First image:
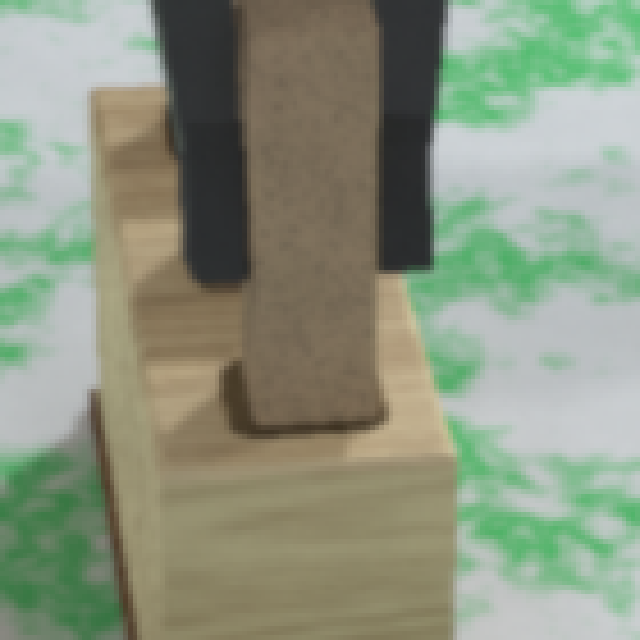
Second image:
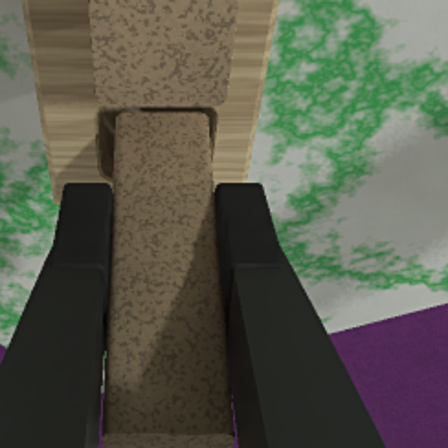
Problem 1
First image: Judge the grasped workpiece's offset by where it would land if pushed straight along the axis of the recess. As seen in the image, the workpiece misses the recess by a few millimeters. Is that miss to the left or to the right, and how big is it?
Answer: To the right, 1.2 mm
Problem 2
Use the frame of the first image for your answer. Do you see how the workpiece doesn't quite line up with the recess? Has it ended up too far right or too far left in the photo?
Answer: It's ended up too far right.
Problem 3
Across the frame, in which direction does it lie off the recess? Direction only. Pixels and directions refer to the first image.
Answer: right
